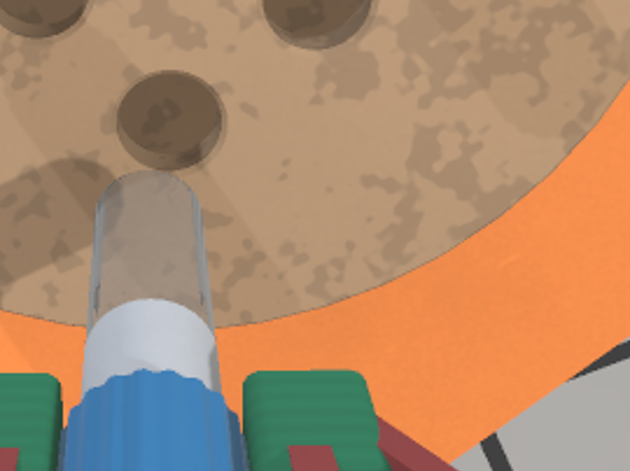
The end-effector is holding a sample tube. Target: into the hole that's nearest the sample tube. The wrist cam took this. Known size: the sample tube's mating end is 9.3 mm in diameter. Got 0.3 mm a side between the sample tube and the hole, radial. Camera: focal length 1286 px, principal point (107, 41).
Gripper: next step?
Move the sample tube 2.2 mm right and 4.3 mm towards the camera. Then slide it straight in.
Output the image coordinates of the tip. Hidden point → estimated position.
(148, 214)
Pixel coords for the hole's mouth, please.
(169, 125)
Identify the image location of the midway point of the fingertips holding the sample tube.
(152, 432)
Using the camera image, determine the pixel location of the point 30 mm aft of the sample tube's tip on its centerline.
(151, 421)
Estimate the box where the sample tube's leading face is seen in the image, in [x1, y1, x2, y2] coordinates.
[100, 170, 196, 257]
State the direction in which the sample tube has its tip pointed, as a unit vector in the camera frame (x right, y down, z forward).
[0.02, -0.32, 0.95]
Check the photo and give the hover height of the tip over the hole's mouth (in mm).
9.7 mm
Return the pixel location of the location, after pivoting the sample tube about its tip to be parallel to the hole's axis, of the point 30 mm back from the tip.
(151, 421)
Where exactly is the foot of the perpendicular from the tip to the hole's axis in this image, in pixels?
(171, 168)
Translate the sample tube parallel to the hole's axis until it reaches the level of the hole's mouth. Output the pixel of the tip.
(147, 168)
